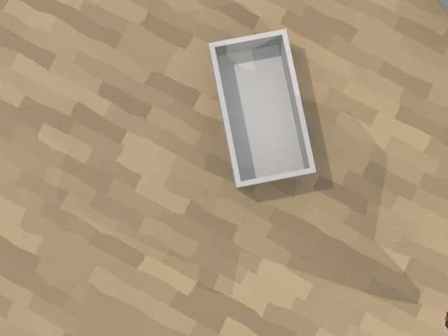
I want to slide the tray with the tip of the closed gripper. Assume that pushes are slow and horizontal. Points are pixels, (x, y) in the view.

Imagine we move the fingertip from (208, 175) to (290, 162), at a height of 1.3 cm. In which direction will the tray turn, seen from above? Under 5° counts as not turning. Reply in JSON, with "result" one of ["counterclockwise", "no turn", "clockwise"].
{"result": "counterclockwise"}
